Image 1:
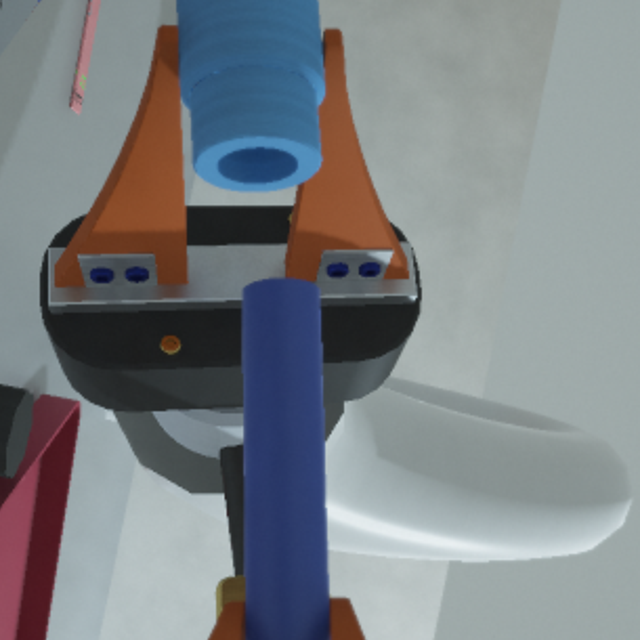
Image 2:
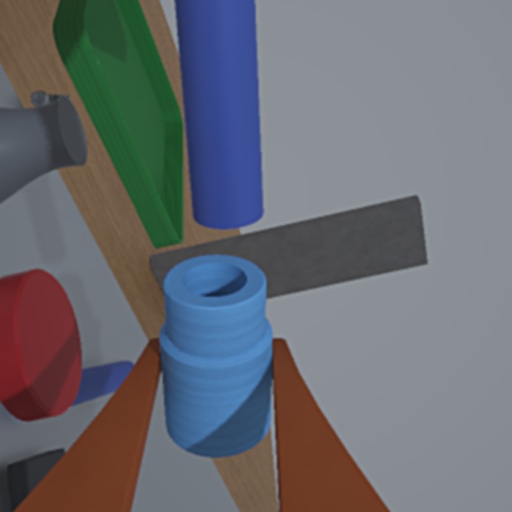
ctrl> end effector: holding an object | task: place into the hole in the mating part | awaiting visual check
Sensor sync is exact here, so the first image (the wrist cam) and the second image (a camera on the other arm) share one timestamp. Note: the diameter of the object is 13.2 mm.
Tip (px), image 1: (281, 291)
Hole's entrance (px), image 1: (257, 166)
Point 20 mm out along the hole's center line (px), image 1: (264, 280)
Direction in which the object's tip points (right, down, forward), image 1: [-0.04, -0.97, 0.25]
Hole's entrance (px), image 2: (214, 279)
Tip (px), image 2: (228, 213)
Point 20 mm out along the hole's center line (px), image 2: (212, 191)
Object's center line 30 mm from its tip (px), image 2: (218, 51)
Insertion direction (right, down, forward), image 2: [0.00, 0.91, 0.42]
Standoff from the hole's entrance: 19 mm
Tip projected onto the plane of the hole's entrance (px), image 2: (229, 301)
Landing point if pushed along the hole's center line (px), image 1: (274, 187)
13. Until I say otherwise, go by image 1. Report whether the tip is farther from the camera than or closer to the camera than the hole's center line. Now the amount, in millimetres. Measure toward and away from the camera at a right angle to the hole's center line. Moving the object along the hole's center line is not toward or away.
Farther, 8 mm
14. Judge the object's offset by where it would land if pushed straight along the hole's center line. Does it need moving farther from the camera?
No.
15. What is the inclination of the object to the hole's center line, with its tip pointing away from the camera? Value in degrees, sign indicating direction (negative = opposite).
+1.5
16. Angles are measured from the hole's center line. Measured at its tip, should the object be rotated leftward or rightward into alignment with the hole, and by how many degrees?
Leftward, 2.3°
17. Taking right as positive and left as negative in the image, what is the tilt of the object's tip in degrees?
2.3°
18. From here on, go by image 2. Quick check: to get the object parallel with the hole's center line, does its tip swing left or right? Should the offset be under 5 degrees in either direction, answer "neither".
neither
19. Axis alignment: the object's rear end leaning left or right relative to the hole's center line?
Left
